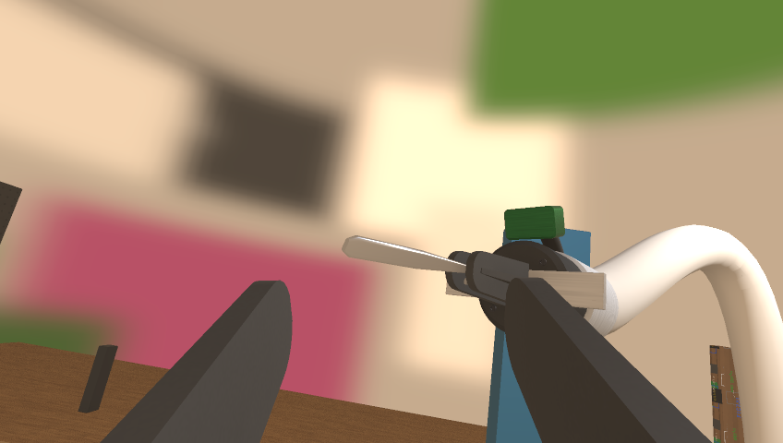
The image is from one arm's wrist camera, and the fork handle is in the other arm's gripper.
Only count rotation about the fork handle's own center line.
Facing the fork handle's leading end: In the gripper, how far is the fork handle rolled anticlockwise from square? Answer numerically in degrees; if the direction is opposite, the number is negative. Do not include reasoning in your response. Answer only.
-28
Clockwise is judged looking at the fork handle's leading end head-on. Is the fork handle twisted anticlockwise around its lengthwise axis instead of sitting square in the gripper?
no
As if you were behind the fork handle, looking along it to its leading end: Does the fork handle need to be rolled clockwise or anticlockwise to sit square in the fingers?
clockwise
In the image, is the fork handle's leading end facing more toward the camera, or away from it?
toward
